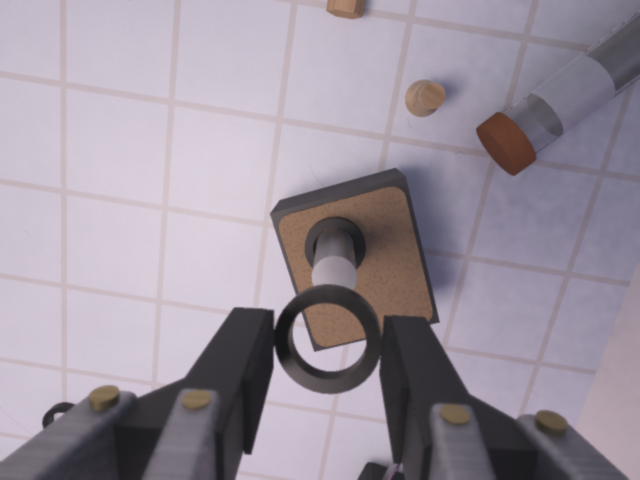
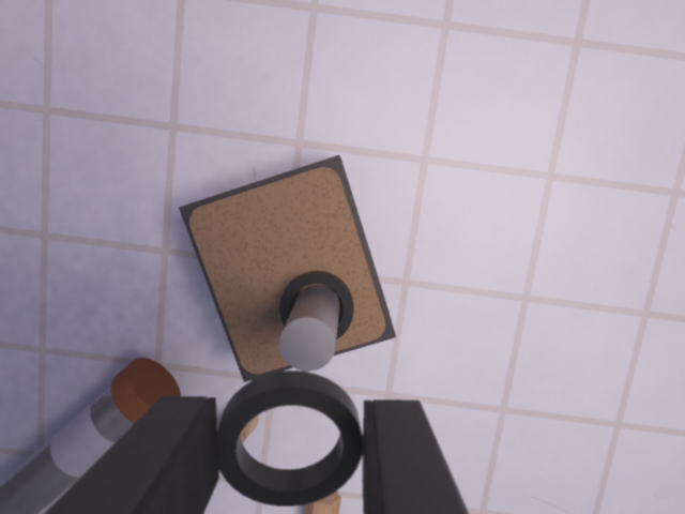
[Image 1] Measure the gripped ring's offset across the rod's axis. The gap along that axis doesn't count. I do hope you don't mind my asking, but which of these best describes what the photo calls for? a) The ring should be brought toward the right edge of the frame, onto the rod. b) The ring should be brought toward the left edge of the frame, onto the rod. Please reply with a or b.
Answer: a
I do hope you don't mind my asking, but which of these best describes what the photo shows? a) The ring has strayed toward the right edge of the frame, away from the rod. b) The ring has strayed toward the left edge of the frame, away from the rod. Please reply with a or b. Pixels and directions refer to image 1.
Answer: b
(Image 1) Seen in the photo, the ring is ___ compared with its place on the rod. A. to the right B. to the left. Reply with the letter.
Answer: B
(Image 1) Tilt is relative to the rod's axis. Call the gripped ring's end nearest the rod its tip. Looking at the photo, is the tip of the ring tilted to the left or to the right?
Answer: To the right.
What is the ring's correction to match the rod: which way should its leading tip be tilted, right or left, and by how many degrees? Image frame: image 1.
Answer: Left, 6.3 degrees
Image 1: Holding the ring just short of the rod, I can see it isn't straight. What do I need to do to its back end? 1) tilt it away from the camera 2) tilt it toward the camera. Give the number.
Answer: 1
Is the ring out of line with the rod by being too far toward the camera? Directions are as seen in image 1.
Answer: Yes
